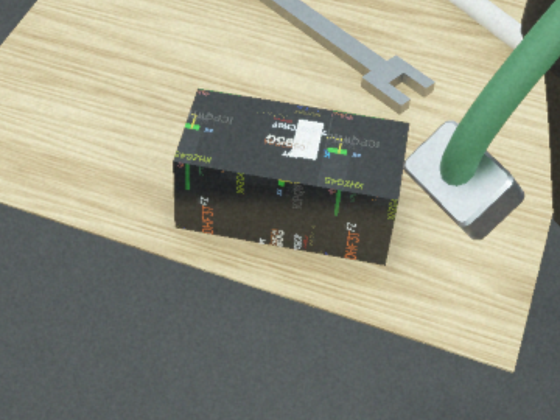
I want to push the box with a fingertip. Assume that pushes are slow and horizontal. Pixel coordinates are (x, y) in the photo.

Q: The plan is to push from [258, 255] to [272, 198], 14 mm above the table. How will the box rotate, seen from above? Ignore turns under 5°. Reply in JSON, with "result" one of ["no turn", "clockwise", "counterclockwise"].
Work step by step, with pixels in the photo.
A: In the photo, it goes mostly up.
The center of mass is at [290, 176]. Projected to the push's height, it's at [289, 191].
The push's line passes left of the center of mass.
Pushing up, left of the center of mass, turns it clockwise.
Answer: {"result": "clockwise"}
